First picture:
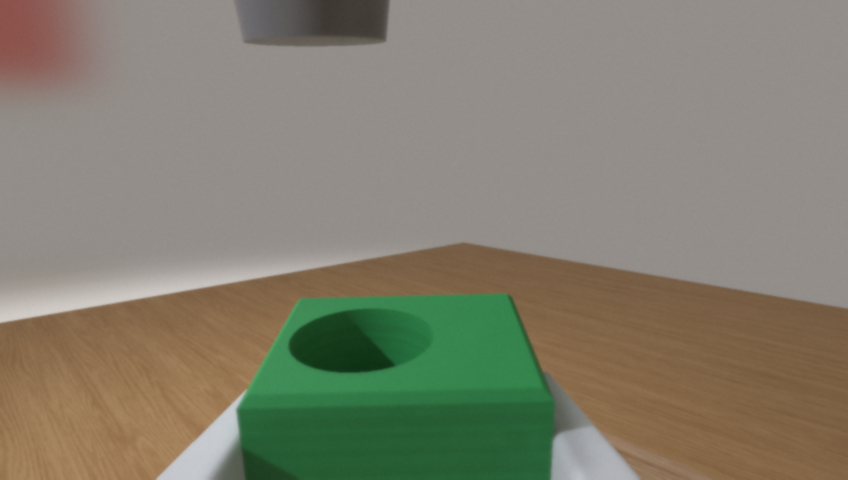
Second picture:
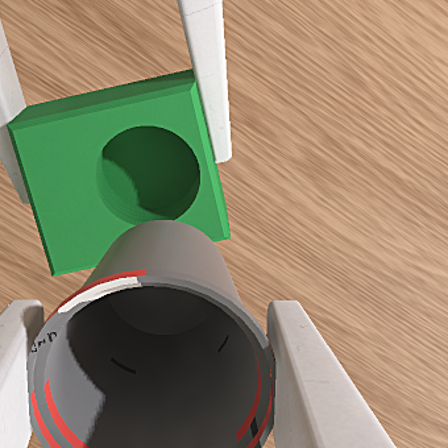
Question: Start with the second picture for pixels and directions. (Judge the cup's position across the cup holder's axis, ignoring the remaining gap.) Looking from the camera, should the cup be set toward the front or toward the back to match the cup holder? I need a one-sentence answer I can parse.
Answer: It should be set toward the front.

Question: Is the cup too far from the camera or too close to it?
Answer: Too far from the camera, by 2.7 mm.

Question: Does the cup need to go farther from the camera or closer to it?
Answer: Closer to the camera, by 2.7 mm.

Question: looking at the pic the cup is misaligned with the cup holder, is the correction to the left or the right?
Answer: to the left

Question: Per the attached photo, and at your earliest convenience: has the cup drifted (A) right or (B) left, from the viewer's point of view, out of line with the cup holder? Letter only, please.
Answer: A

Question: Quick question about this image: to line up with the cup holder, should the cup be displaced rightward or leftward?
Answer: It should be displaced leftward.
